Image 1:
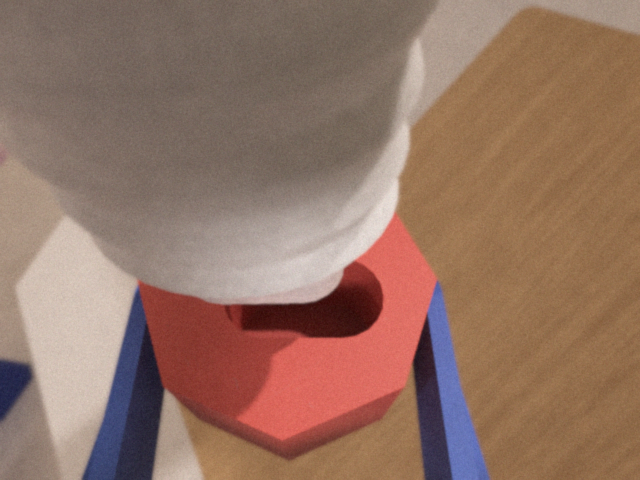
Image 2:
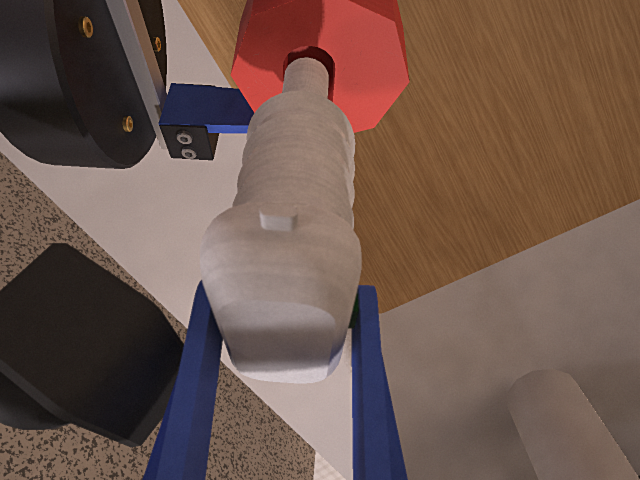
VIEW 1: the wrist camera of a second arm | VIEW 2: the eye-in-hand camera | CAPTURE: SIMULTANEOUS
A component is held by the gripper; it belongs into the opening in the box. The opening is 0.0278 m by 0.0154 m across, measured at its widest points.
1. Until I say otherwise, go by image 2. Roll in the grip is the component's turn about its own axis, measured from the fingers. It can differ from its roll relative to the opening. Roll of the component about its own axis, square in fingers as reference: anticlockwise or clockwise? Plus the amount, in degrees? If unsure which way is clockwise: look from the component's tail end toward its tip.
0°
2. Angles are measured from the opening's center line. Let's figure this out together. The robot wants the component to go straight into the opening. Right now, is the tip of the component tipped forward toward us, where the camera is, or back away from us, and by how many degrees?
Back away from us, 2 degrees.
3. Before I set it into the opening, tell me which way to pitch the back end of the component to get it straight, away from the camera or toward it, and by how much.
Away from the camera by 2°
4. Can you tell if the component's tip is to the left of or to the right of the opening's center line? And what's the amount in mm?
Left, 0.5 mm
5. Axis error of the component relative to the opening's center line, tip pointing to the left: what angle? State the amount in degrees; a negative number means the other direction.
-2
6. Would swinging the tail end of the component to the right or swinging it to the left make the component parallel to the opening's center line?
Right
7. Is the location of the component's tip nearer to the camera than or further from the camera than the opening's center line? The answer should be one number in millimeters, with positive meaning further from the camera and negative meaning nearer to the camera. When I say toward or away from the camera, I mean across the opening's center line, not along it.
-5.9
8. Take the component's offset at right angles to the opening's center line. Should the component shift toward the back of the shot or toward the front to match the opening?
Toward the back
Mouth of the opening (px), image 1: (303, 295)
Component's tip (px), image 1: (264, 269)
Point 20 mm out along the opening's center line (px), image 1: (302, 233)
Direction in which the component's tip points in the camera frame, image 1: [0.04, 0.49, 0.87]
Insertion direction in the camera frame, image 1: [0.00, 0.52, 0.86]
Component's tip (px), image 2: (306, 94)
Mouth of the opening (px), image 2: (308, 86)
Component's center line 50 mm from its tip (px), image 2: (291, 241)
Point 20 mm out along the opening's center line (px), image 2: (306, 134)
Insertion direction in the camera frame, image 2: [0.03, -0.86, 0.51]
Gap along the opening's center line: 10.4 mm
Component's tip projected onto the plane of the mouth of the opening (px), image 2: (307, 70)
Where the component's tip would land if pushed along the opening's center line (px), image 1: (269, 297)
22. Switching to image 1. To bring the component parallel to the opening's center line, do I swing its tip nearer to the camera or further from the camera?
Nearer
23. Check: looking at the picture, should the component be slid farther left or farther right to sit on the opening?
Farther right
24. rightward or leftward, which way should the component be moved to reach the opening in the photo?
rightward
